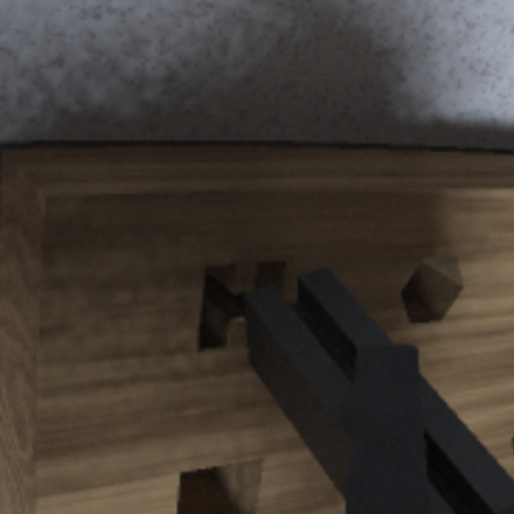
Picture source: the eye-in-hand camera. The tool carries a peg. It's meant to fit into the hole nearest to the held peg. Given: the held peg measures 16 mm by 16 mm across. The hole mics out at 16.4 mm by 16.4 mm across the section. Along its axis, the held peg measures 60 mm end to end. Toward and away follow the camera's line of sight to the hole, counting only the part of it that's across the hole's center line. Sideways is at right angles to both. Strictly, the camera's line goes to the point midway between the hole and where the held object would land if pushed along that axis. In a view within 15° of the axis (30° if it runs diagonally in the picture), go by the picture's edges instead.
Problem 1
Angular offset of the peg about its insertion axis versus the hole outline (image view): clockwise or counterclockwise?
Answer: counterclockwise
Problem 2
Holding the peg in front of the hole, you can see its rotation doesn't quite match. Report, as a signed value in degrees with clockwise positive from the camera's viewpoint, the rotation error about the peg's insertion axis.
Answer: -17 degrees
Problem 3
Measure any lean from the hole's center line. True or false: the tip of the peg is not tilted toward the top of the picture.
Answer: False
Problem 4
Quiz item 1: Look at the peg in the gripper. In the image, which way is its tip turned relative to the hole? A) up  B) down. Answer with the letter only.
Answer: A
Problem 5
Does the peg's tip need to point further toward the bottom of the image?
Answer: Yes
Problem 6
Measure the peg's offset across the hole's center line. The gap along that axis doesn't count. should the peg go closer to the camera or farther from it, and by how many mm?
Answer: closer to the camera, 2.4 mm
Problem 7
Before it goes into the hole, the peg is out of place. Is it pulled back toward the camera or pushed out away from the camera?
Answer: Pushed out
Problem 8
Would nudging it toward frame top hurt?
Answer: Yes
